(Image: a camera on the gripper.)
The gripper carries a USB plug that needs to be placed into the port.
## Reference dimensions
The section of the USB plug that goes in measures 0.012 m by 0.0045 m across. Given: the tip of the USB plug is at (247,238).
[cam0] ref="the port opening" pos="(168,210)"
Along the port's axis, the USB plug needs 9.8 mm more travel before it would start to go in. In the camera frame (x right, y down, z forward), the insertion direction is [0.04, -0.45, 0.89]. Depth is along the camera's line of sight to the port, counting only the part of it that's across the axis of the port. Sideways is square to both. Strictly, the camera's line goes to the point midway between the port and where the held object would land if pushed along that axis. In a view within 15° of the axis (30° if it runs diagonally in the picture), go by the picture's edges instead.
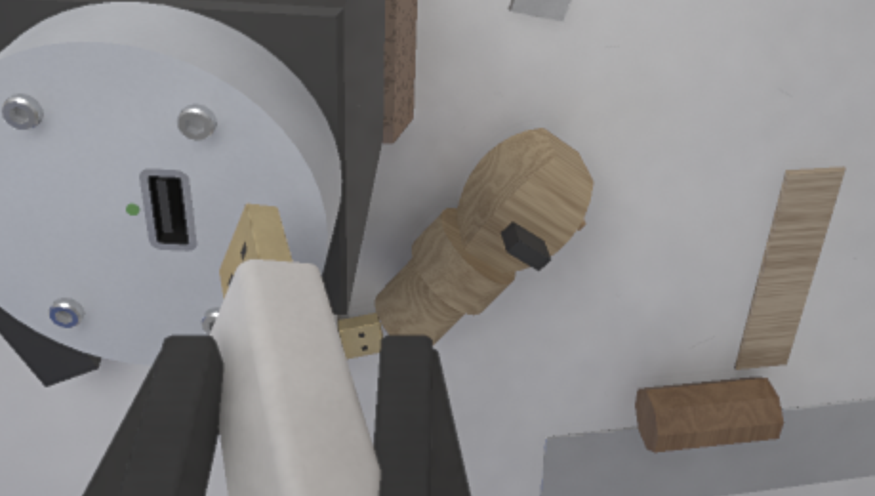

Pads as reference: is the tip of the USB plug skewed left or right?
Left
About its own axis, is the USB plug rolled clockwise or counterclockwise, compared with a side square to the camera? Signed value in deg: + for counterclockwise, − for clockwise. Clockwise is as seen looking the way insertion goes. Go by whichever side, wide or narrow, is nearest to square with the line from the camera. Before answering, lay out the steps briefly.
Across its tip, its midline runs from (231,237) to (263,240)
Square to the camera, that would run from (231,243) to (264,234)
So it's rolled about 27° clockwise
Final answer: -27
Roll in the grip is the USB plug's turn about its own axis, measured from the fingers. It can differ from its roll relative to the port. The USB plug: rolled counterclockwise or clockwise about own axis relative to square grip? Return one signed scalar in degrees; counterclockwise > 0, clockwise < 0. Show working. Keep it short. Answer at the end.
Across its tip, its midline runs from (231,237) to (263,240)
Square in the fingers, that would run from (230,242) to (264,234)
So it's rolled about 25° clockwise
Final answer: -25
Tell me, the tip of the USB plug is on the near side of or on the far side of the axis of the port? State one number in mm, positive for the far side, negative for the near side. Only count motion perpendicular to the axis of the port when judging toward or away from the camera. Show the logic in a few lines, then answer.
Tip at (247,238), port at (168,210)
Gap along the axis ≈ 9.8 mm
Pushed straight in, it lands at (265,195)
Its miss has a component of 52.1 px to the near side
Scale that way ≈ 5.38 px/mm
Offset = 52.1 / 5.38 = 9.7 mm
Final answer: -9.7
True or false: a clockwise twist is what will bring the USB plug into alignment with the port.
False
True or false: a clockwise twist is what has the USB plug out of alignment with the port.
True
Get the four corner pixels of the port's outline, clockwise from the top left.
(146,175), (181,177), (189,245), (156,243)
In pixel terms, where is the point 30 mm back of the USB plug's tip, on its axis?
(290,429)
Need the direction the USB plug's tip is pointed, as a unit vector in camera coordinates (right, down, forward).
[-0.34, -0.50, 0.80]
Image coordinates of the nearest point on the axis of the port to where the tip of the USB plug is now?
(144,255)
